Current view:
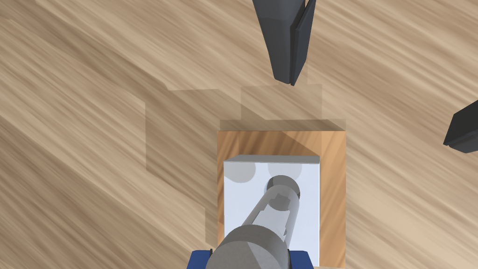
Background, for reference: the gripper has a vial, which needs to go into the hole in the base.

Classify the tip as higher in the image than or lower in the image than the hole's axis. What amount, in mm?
Lower, 1.6 mm
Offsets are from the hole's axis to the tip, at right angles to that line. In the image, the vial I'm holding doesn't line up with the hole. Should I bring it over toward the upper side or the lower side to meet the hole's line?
upper
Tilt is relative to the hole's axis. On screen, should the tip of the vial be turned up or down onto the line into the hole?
down
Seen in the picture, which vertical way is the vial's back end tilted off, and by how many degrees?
Down, 2°
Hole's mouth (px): (281, 193)
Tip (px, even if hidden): (281, 202)
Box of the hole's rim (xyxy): [263, 175, 300, 211]
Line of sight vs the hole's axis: 14°
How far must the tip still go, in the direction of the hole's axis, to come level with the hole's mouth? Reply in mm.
Can't tell exactly from nearly end-on: roughly 5 to 26 mm. A look from the side would settle it.
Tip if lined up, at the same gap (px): (278, 199)
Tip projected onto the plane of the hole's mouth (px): (284, 195)
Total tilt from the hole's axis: 2°
